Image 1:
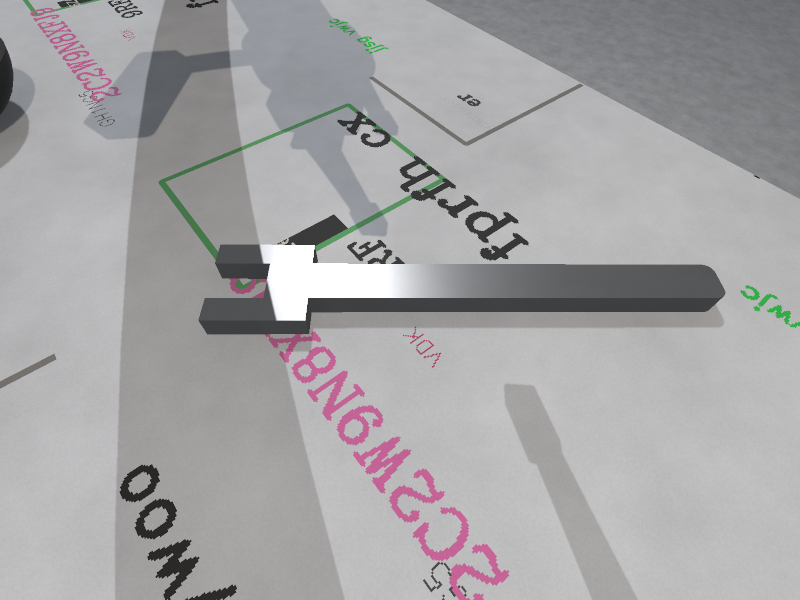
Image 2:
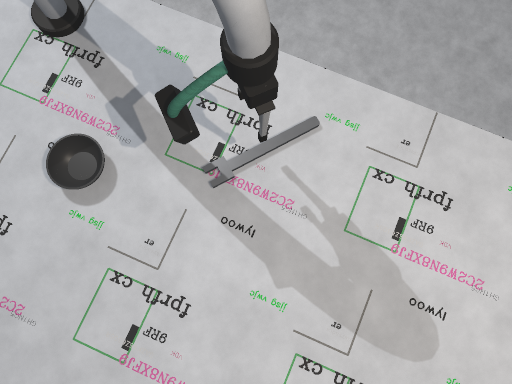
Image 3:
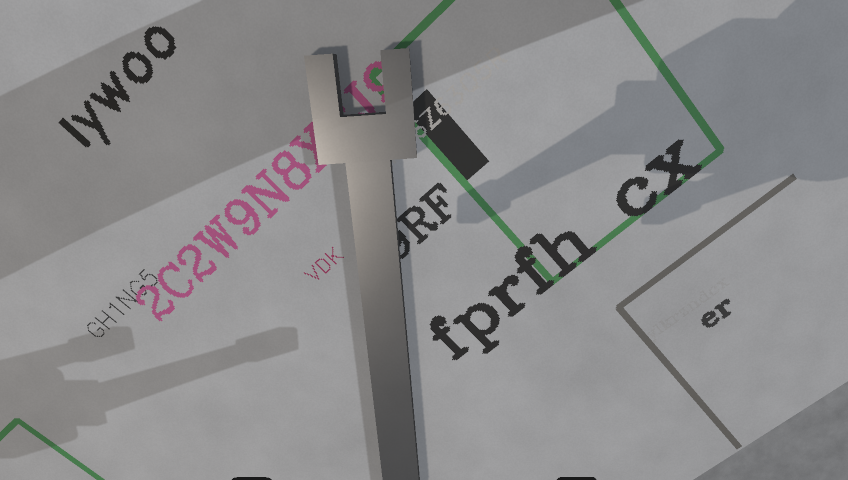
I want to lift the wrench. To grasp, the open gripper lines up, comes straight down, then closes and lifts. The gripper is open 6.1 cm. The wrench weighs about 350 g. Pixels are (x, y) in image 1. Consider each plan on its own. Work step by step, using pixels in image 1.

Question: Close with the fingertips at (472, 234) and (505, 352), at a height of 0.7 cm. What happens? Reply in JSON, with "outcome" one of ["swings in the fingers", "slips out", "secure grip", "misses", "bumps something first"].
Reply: Way in: clear.
The fingers overlap it by 0.3 cm from their tips.
Width at the pads: 1.7 cm
Once gripped, the pads press on it about 5° from head-on.
Weight: about 350 g
Center of mass: (444, 287), 1.8 cm horizontally from the middle of where it's gripped
The pads can hold that.
Answer: {"outcome": "secure grip"}

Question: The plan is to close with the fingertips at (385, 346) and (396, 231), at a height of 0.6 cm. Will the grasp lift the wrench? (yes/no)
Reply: Way in: clear.
The fingers overlap it by 0.5 cm from their tips.
Width at the pads: 1.7 cm
Once gripped, the pads press on it head-on.
Weight: about 350 g
Center of mass: (444, 287), 2.2 cm horizontally from the middle of where it's gripped
The pads can hold that.
Answer: yes
